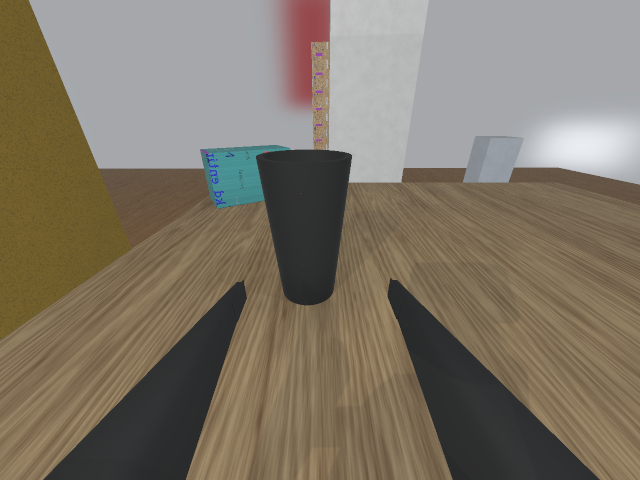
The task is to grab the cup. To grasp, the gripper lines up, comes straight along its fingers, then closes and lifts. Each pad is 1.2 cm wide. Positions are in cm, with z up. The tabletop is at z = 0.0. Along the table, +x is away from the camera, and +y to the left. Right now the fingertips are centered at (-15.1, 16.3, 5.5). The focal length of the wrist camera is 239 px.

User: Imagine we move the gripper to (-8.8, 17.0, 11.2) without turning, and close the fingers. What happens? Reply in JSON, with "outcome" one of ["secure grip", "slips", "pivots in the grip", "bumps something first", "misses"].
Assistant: {"outcome": "secure grip"}

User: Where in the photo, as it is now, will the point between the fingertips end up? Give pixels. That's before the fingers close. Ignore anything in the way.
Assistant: (306, 157)

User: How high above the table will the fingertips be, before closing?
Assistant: 11.2 cm
